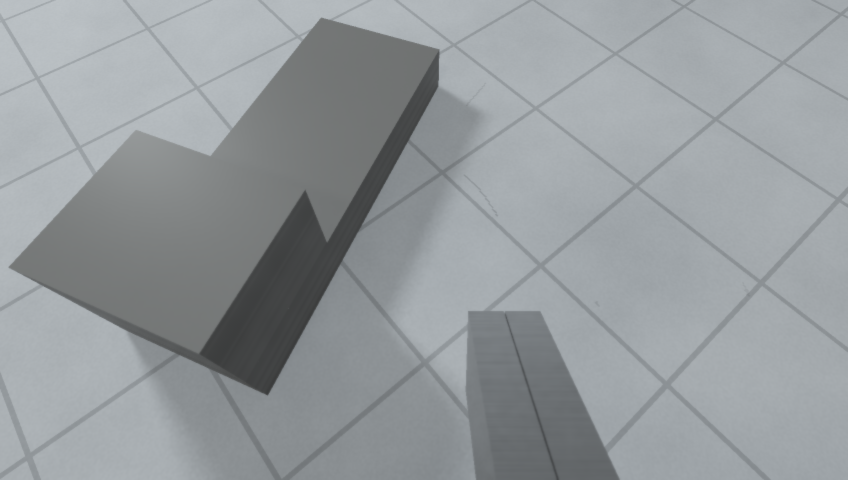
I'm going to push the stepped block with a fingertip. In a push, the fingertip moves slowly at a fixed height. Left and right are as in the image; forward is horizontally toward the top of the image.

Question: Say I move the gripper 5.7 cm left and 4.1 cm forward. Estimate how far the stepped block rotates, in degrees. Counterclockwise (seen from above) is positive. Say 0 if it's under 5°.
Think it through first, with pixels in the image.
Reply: The push goes from (500, 347) to (241, 175).
In the image, it goes mostly left.
The center of mass is at (269, 196). Projected to the push's height, it's at (248, 156).
The push's line passes below the center of mass.
Pushing left, below the center of mass, turns it clockwise.
Answer: -12

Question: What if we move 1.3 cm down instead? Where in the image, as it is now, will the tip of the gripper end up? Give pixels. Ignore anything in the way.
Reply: (492, 362)

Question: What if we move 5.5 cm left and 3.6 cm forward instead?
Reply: (250, 192)
